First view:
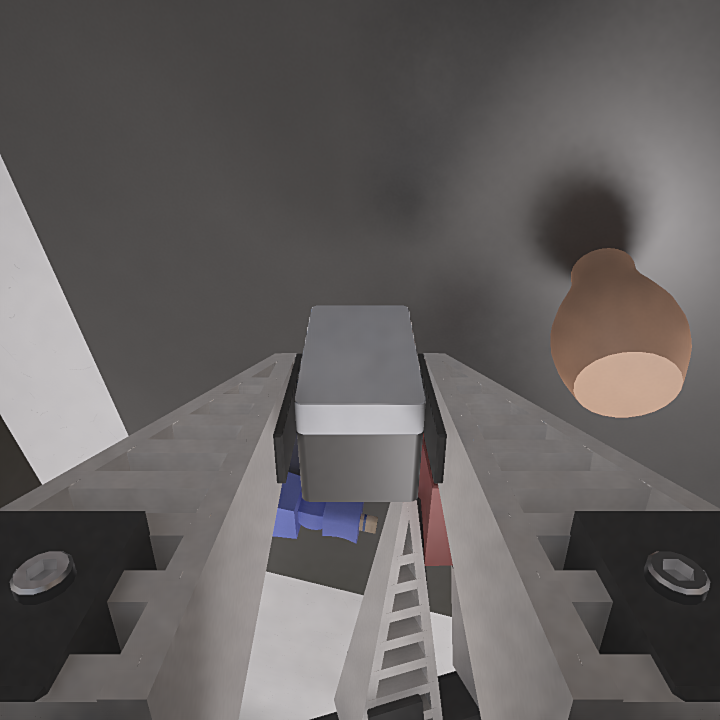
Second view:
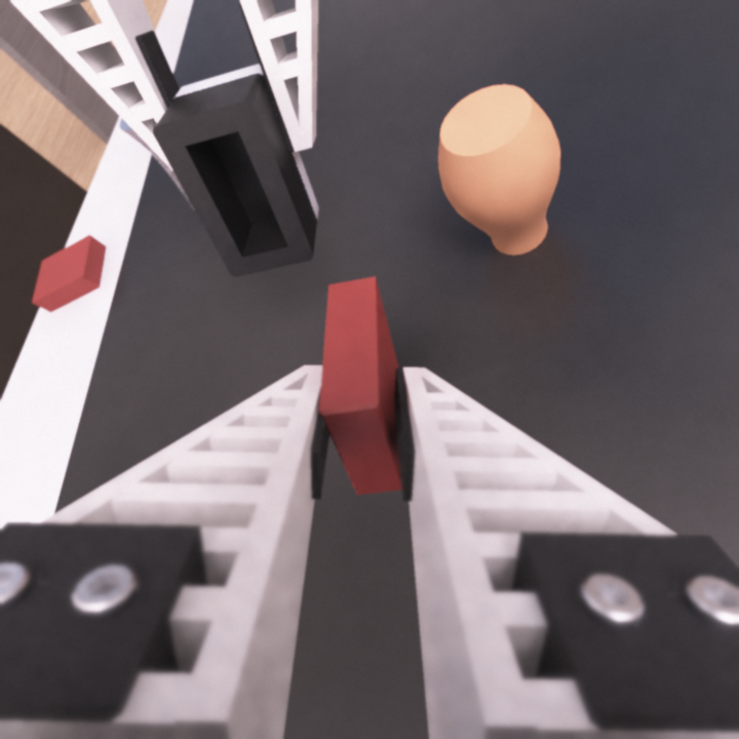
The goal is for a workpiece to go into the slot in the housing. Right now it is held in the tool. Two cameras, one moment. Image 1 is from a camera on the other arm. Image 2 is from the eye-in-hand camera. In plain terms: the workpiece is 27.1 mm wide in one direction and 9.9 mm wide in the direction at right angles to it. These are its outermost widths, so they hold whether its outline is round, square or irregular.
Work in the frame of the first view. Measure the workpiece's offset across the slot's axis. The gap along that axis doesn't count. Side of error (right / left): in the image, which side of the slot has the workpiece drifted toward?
Right

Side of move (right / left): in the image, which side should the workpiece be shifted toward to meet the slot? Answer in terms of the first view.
Left

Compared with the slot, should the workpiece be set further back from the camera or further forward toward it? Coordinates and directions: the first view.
Further forward

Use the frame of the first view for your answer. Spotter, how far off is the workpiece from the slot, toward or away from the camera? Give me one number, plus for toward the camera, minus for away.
-26.2 mm
